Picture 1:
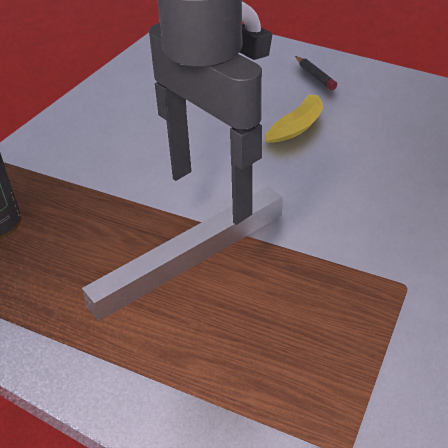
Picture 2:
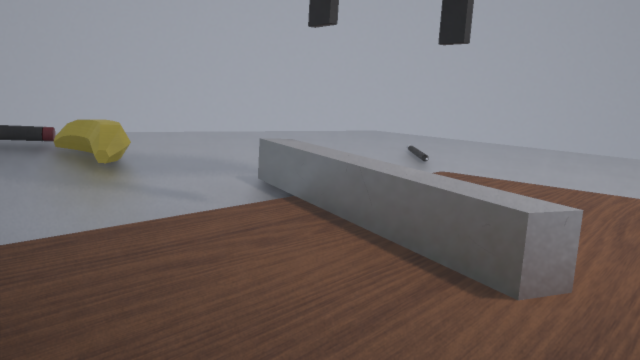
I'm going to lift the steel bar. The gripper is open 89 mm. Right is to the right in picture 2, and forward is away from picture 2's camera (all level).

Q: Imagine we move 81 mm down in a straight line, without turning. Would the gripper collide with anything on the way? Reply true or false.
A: false
